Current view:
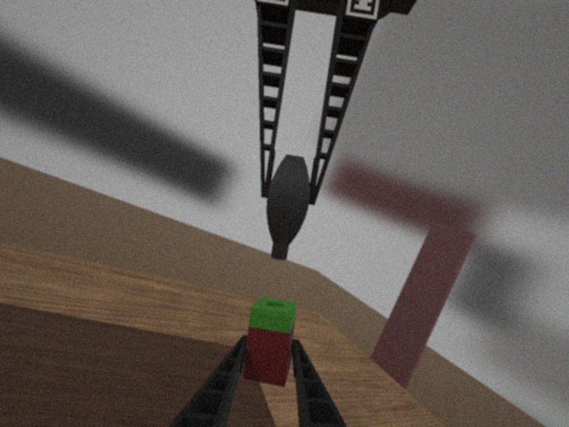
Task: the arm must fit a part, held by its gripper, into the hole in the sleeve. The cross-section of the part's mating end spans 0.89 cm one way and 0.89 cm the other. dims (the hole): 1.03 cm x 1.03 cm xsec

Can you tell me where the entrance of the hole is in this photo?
[275, 303]
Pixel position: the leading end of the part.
[278, 257]
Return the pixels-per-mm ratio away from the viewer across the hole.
0.5
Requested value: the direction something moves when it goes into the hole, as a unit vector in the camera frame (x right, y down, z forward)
[-0.10, 0.99, -0.09]
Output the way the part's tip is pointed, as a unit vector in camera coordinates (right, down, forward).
[-0.16, 0.98, 0.08]
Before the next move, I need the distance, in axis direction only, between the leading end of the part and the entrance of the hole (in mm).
25.4 mm
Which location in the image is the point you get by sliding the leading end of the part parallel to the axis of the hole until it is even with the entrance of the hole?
[274, 304]
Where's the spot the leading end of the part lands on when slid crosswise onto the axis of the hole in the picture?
[279, 257]
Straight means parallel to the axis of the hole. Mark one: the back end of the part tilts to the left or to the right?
right
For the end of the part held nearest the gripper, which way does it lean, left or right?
right
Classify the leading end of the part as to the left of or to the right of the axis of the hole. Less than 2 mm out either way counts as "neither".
neither
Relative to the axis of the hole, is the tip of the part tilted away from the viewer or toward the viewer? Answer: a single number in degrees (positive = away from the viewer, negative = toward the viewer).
9.8
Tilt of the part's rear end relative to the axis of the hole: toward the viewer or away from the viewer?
toward
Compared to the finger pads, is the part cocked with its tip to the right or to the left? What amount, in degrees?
left, 0.4°
